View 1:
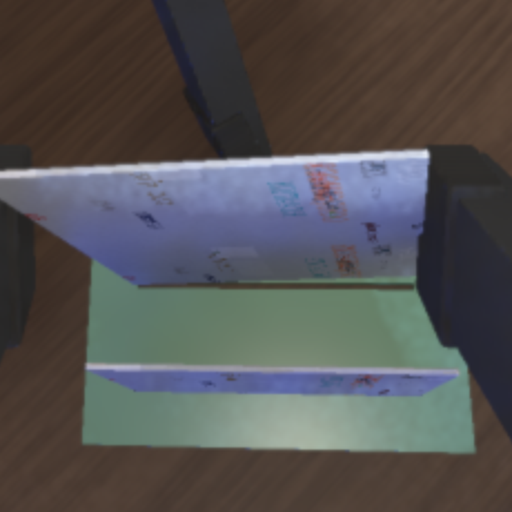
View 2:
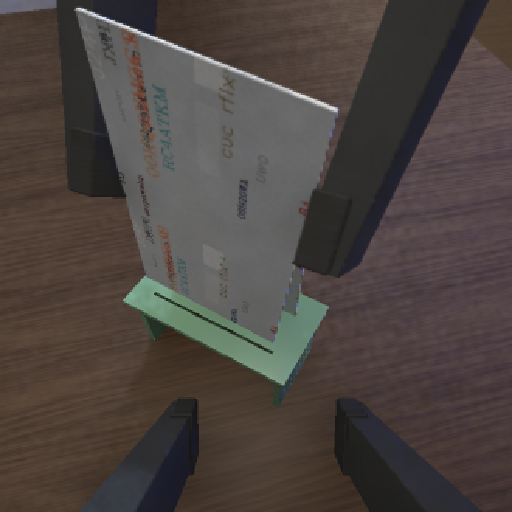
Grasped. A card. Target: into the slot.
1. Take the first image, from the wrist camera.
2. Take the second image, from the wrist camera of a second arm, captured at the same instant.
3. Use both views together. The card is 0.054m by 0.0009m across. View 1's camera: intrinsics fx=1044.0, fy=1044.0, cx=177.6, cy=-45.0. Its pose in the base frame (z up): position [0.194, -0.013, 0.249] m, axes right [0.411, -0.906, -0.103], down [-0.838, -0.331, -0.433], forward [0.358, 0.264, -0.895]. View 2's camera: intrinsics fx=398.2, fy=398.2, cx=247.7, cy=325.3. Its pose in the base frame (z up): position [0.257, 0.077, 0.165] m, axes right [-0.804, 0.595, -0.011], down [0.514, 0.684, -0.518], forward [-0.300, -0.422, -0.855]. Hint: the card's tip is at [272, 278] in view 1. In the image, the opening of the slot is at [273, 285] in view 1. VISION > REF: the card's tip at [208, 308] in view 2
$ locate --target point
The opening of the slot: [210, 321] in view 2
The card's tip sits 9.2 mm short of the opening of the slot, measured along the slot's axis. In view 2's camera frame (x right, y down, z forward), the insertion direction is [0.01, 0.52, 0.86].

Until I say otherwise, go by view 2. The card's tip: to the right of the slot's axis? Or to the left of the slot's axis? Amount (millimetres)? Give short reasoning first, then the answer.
Tip at [208, 308], slot at [210, 321]
Gap along the axis ≈ 9.2 mm
Pushed straight in, it lands at [210, 321]
Its miss has a component of 0.1 px left
Scale that way ≈ 2.61 px/mm
Offset = 0.1 / 2.61 = 0.0 mm
Answer: 0.0 mm

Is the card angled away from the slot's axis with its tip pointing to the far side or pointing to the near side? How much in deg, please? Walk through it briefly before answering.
If it were straight, the card would be seen about 34° from end-on
It's seen about 31° from end-on
Its back end leans 34 - 31 = 3° to the near side, so its tip points to the far side
Answer: far side, 3°

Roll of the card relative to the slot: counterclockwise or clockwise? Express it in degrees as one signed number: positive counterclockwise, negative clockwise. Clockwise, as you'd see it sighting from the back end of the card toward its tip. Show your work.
Across its tip, its midline runs from [150, 277] to [270, 340]
Matched to the slot, that would run from [151, 276] to [269, 341]
So it's rolled about 1° counterclockwise
Answer: 1
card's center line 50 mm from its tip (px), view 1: [234, 226]
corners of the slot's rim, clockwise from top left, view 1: [142, 281], [408, 283], [409, 290], [141, 288]
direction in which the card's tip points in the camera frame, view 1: [0.19, 0.43, 0.88]
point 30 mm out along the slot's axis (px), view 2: [202, 272]
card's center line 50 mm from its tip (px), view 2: [204, 206]
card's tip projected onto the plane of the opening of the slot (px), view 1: [273, 285]
